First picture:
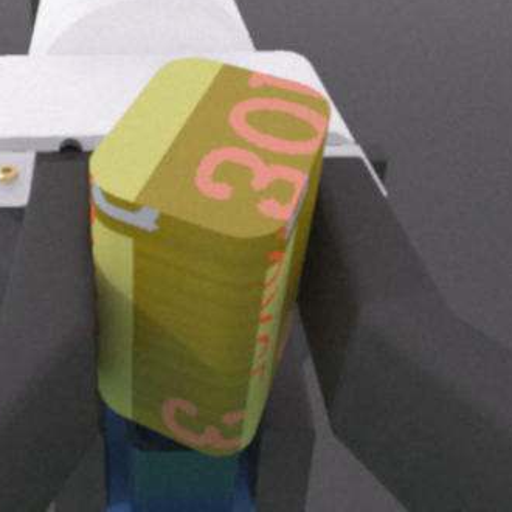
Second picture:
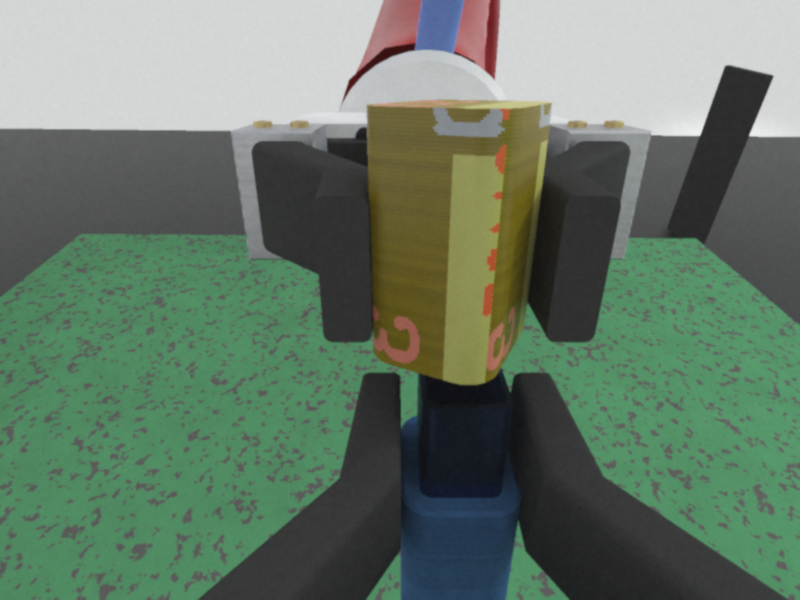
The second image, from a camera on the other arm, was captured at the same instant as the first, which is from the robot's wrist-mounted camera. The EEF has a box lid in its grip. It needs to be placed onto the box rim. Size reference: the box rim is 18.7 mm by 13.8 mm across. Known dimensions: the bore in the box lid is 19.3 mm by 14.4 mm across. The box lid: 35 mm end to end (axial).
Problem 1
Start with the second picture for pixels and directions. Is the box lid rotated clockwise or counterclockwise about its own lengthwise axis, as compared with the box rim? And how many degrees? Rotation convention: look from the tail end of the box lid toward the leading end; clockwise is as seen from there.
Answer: 27 degrees clockwise

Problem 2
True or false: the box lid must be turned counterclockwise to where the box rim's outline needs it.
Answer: True

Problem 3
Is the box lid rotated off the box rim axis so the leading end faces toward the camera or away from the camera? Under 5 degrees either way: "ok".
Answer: ok

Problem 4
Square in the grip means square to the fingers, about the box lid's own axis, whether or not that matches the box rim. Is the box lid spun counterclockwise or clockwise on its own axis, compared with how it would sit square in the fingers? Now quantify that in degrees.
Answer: 27 degrees clockwise

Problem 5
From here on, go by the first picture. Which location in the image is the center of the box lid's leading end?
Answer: [198, 347]

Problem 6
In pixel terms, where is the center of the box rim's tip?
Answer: [180, 378]

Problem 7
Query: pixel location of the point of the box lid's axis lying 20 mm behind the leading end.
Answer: [207, 236]

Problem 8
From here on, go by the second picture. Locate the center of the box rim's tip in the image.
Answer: [461, 373]

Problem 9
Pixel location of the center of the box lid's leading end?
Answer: [452, 337]

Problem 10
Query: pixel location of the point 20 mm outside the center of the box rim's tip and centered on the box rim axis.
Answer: [469, 259]

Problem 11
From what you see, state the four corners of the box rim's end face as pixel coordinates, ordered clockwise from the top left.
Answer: [418, 344], [493, 344], [516, 409], [422, 409]

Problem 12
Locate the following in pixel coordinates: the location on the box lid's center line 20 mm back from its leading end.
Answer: [458, 214]

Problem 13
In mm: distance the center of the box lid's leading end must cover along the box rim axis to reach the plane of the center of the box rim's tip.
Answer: 6.7 mm

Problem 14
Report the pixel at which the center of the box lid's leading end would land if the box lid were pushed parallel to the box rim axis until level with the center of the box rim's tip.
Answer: [450, 372]

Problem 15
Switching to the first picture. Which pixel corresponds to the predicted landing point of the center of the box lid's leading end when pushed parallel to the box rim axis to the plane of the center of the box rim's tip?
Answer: [195, 379]

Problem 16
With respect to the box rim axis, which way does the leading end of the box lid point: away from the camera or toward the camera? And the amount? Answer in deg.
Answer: 0 degrees

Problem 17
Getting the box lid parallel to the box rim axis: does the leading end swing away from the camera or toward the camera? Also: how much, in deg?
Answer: 0 degrees
